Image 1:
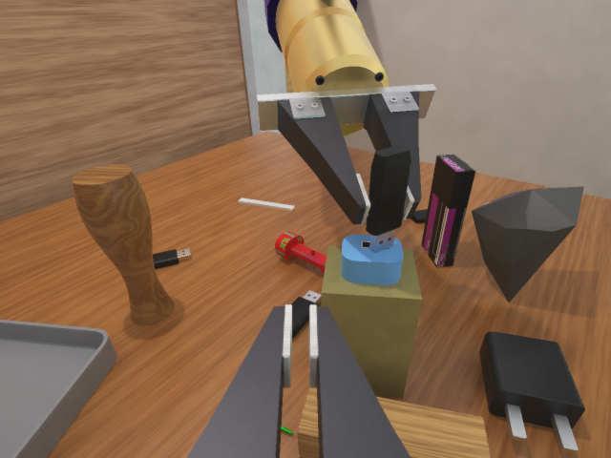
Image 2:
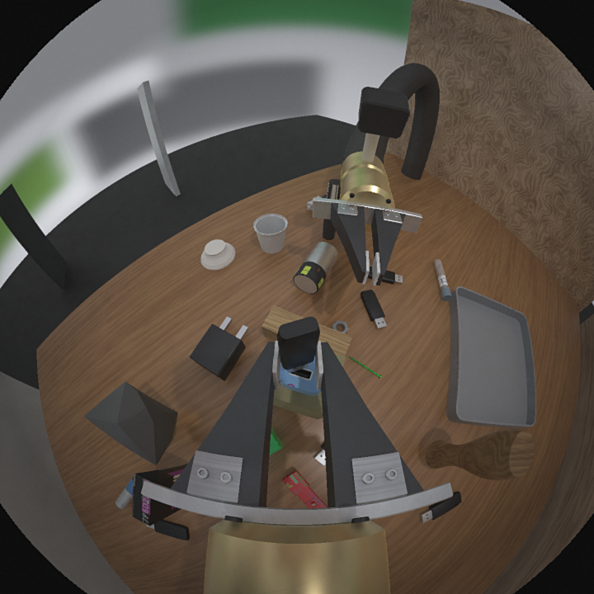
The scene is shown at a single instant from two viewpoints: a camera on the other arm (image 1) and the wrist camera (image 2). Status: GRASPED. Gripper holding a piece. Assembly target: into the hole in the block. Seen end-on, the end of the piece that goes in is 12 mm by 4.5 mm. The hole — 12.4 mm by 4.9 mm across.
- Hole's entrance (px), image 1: (374, 245)
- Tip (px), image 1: (381, 247)
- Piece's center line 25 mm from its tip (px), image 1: (386, 204)
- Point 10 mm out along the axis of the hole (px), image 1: (376, 228)
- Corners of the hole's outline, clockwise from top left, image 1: (362, 242), (386, 243), (387, 248), (362, 247)
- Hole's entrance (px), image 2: (300, 372)
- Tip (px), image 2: (297, 366)
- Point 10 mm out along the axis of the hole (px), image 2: (301, 368)
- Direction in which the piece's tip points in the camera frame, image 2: [-0.02, 0.57, 0.82]
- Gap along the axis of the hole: 0 mm
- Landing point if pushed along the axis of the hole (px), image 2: (297, 366)
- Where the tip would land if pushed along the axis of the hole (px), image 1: (381, 248)
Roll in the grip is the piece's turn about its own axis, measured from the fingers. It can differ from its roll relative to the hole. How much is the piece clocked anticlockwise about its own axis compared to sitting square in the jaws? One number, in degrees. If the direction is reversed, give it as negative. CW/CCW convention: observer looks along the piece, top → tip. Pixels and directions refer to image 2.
19
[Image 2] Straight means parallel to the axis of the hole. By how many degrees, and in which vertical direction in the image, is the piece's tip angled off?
3° down
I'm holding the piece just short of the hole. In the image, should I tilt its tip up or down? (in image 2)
Up
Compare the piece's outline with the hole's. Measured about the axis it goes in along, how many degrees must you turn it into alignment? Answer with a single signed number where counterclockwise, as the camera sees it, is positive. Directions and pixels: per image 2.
-37 degrees
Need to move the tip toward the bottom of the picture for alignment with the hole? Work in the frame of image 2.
Yes
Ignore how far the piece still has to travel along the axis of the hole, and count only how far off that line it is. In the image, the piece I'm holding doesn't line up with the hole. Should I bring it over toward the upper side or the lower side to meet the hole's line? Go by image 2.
lower
